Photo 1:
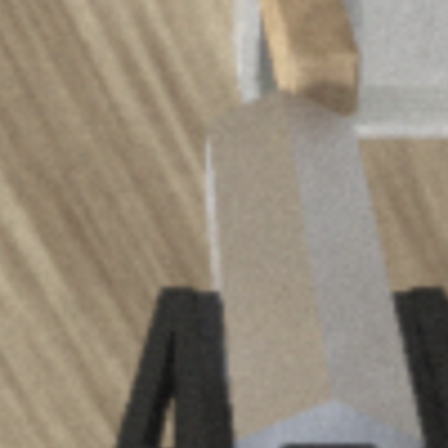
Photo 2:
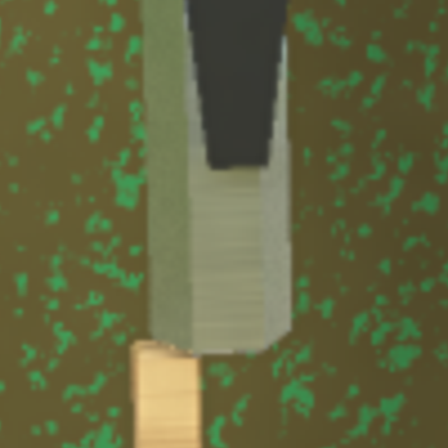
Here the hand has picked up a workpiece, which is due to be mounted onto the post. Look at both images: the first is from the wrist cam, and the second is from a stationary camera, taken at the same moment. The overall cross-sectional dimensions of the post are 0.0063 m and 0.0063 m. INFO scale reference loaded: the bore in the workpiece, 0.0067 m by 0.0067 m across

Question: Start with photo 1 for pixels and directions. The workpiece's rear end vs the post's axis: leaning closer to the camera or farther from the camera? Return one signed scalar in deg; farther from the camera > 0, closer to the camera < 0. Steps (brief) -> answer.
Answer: Leading end at [278, 154]
30 mm back along its center line: [312, 389]
If it were straight, that would be at [330, 391]
The difference has a component of 5.2 px closer to the camera
At about 10.43 px/mm, that's 5.2 / 10.43 = 0.5 mm
Its rear end leans asin(0.5 / 30) = 1° that way, so its leading end points farther from the camera
Answer: -1

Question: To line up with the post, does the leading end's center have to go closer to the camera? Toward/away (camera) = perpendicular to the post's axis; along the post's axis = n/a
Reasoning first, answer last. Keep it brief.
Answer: Photo 1: leading end at [278, 154], post at [324, 90]
Photo 2: leading end at [221, 336], post at [164, 344]
Let g be the gap along the axis, d the offset away from photo 1's camera, and s the offset to the right in photo 1
s ≈ -5.1 mm
In photo 1 it looks 4.4 mm out along the axis: 0.56 g + 0.83 d + 0.03 s = 4.4
In photo 2 it looks 0.7 mm out along the axis: 0.97 g + 0.09 d + 0.24 s = 0.7
Solving: g = 1.6 mm, d = 4.4 mm
Answer: Yes

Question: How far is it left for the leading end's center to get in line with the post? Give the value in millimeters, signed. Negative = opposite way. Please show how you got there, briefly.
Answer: Leading end at [278, 154], post at [324, 90]
Gap along the axis ≈ 1.6 mm
Pushed straight on, it lands at [276, 144]
Its miss has a component of 59.4 px left
Scale that way ≈ 11.54 px/mm
Offset = 59.4 / 11.54 = 5.1 mm
Answer: -5.1

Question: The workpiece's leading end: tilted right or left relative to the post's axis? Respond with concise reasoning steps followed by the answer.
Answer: Leading end at [278, 154]
30 mm back along its center line: [312, 389]
If it were straight, that would be at [330, 391]
The difference has a component of 16.7 px left
At about 13.87 px/mm, that's 16.7 / 13.87 = 1.2 mm
Its rear end leans asin(1.2 / 30) = 2° that way, so its leading end points right
Answer: Right
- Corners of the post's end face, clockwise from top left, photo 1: [295, 65], [356, 64], [352, 115], [292, 117]
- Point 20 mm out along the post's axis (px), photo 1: [362, 231]
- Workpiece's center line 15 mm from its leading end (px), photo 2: [218, 195]
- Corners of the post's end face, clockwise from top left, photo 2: [136, 339], [187, 336], [192, 349], [141, 352]
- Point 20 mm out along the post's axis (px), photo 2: [159, 156]
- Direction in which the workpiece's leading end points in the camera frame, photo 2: [0.00, 0.97, 0.23]
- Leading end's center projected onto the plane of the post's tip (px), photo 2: [222, 350]
